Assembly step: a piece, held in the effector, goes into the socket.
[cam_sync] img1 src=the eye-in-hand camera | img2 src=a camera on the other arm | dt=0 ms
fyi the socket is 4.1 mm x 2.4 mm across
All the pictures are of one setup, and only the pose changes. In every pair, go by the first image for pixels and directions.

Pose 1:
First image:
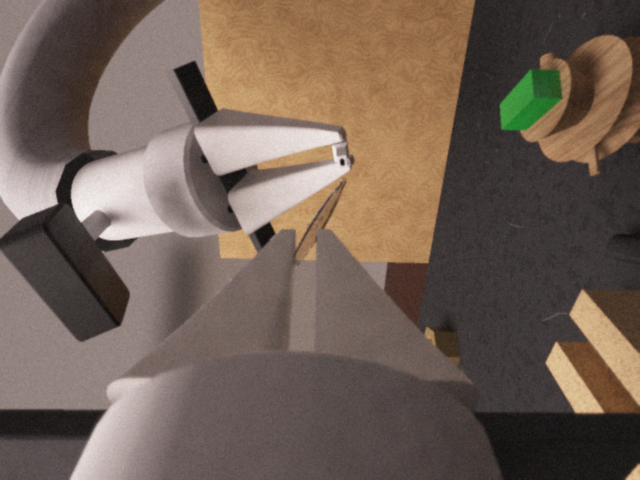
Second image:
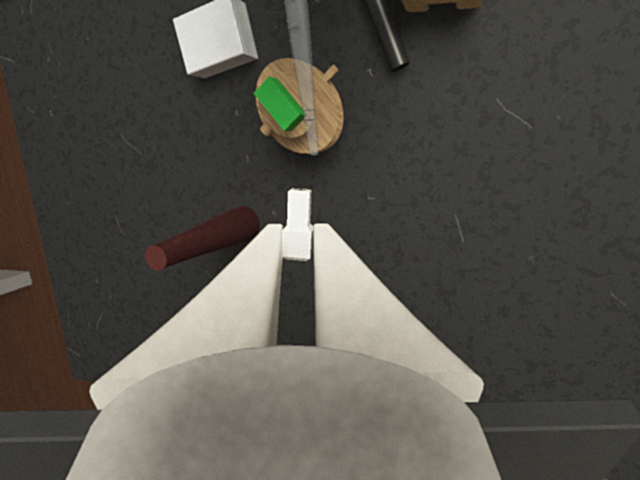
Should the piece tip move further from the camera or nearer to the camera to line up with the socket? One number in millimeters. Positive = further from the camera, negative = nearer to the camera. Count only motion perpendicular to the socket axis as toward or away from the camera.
-4.2
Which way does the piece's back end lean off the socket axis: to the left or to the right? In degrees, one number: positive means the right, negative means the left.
-14

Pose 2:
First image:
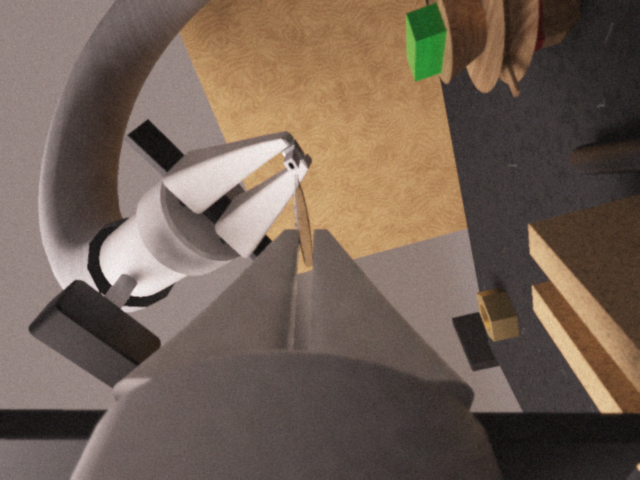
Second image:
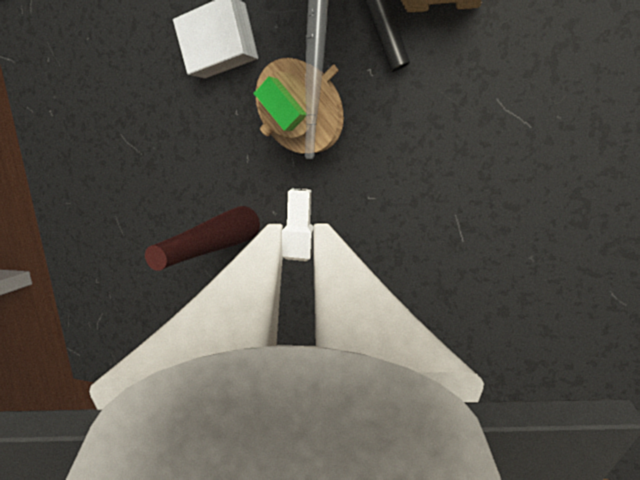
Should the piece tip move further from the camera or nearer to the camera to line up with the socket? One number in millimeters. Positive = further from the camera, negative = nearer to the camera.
-0.6
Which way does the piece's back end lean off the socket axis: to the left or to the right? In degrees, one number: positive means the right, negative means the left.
5

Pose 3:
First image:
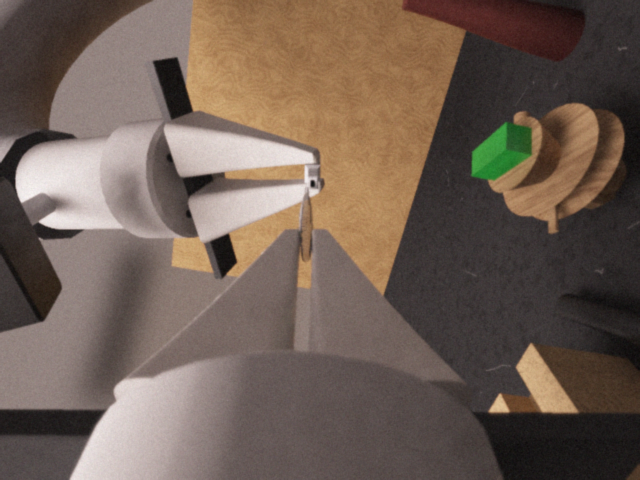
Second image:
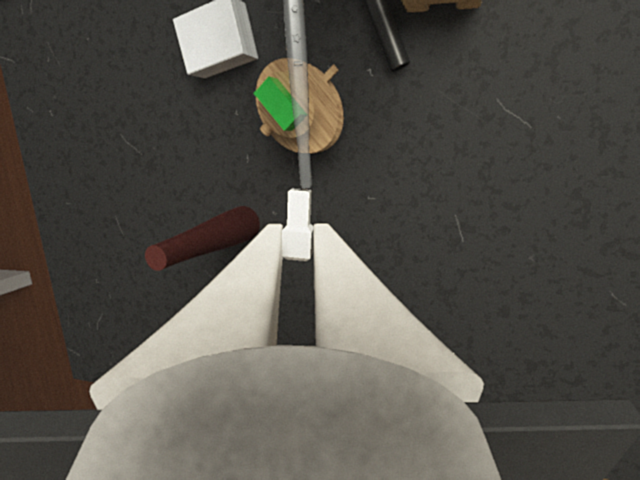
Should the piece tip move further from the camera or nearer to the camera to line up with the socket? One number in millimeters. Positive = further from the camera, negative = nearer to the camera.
-2.7
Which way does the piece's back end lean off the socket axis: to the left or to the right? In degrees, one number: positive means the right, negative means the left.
1

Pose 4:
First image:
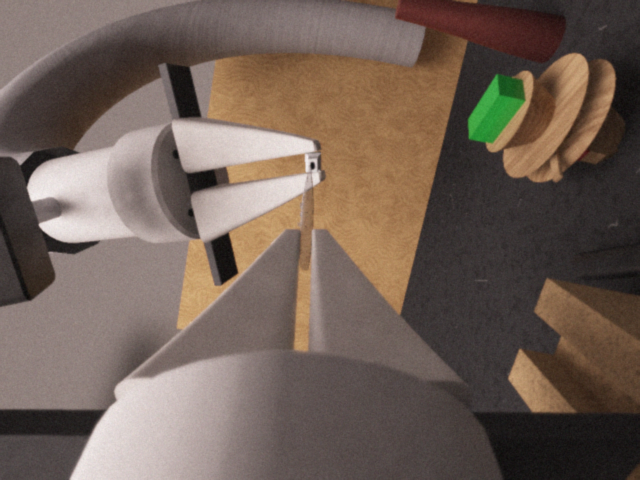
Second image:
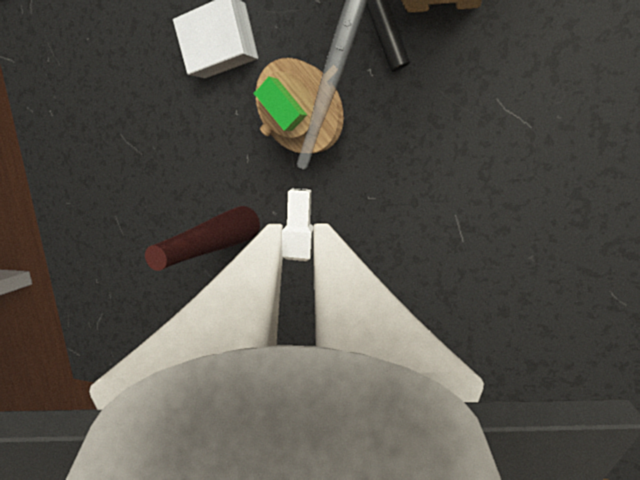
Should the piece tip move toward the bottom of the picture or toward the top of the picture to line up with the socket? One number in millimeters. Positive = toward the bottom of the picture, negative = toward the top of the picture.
-0.3
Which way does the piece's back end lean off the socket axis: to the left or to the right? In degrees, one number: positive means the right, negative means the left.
1
